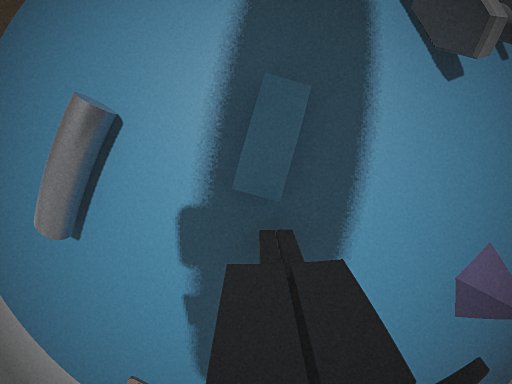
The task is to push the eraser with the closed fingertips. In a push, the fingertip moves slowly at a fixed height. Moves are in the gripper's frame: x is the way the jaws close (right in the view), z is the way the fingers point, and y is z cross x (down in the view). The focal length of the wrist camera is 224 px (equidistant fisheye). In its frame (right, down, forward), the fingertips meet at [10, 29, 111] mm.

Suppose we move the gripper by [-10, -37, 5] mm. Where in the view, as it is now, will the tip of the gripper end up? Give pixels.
[254, 173]

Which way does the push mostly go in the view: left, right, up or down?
up

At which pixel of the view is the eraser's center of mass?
[271, 136]

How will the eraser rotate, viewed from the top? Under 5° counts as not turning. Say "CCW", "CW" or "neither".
CW

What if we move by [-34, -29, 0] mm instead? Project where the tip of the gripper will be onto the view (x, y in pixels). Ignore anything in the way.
[203, 195]

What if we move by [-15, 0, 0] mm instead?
[245, 249]
